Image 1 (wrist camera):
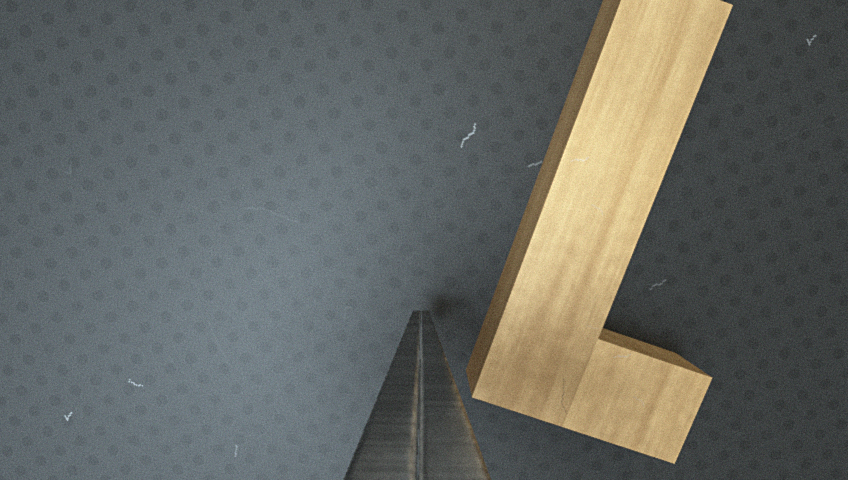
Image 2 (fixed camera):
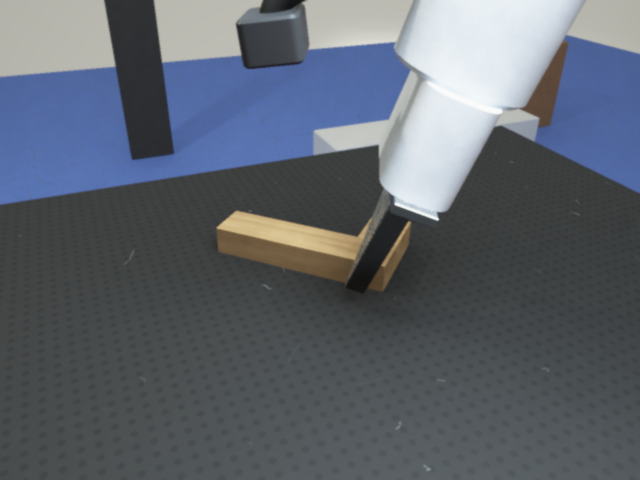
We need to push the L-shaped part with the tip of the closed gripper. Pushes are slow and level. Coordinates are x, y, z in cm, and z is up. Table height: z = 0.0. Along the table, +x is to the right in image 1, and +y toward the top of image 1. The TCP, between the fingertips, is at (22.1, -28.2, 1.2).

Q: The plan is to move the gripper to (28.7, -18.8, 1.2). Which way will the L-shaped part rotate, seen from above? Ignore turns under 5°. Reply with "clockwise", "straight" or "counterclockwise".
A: clockwise

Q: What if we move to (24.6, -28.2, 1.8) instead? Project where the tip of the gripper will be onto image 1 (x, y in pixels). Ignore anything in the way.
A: (502, 331)
